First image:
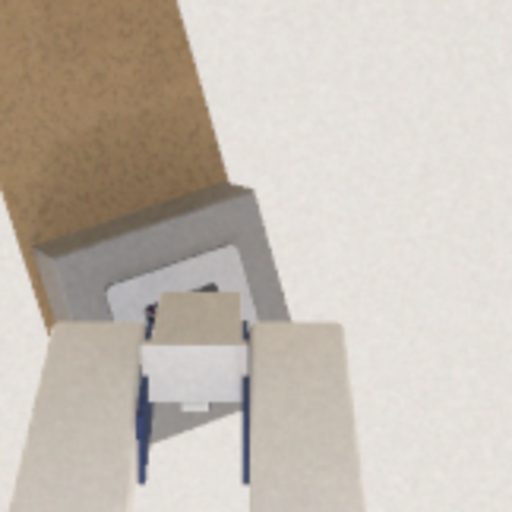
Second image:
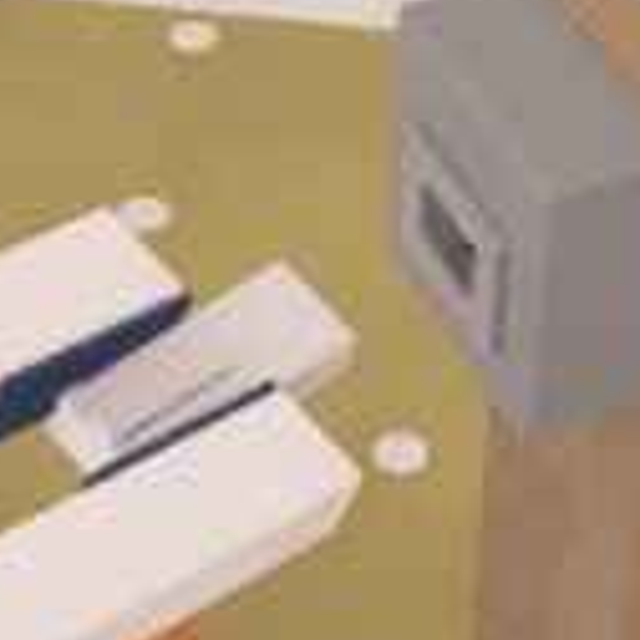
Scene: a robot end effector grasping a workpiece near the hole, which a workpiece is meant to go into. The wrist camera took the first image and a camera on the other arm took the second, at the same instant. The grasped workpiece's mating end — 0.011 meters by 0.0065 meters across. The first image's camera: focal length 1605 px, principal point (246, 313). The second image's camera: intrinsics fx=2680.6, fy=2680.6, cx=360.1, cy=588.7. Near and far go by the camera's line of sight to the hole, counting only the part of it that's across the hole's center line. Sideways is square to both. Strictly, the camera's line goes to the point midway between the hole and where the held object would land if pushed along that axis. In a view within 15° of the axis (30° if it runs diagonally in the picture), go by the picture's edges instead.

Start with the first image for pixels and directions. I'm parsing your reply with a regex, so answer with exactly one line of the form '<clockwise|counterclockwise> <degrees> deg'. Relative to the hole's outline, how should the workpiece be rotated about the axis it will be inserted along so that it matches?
counterclockwise 16 deg
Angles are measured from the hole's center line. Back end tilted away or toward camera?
toward
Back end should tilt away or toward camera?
away
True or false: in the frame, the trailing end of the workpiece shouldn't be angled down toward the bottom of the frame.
True
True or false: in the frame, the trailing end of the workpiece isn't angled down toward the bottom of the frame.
False
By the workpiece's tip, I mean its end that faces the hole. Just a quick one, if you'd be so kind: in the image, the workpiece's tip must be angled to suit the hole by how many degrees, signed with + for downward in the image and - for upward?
+14°
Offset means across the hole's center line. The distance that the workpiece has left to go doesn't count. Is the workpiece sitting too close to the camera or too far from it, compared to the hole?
Too close
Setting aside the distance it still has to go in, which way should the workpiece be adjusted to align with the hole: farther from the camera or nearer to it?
Farther
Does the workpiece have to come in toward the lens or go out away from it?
out
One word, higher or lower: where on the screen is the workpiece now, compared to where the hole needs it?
higher
